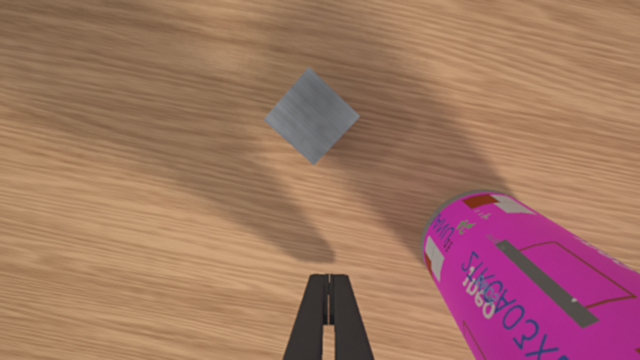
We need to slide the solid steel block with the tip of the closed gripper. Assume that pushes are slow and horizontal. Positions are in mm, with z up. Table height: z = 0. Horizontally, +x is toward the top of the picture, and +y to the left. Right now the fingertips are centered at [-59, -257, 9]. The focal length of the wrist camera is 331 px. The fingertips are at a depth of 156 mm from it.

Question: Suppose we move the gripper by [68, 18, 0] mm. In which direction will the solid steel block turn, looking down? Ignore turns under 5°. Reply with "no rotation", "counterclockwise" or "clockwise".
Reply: clockwise
